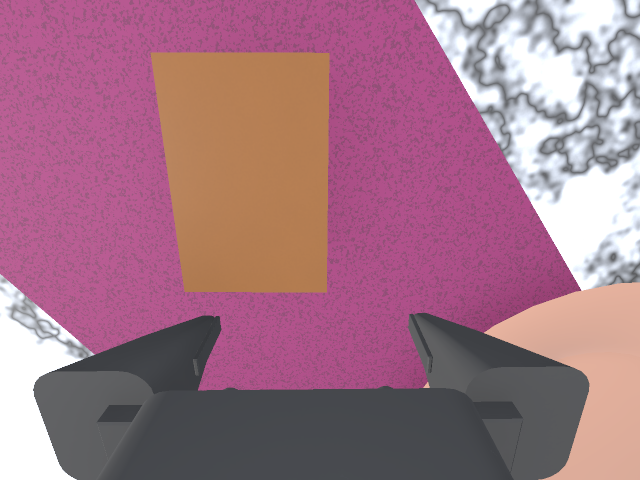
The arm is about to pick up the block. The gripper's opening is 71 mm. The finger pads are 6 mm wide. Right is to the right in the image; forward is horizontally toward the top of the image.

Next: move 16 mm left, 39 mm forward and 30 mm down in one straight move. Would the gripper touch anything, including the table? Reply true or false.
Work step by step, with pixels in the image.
Path of the gripper's tip: (314, 321) to (276, 201)
Height above the table: 41 mm to 10 mm
After 12 mm, a finger hits the block at (192, 290).
Answer: true

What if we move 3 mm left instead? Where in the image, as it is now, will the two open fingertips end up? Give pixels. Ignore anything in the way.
(211, 322) and (399, 320)
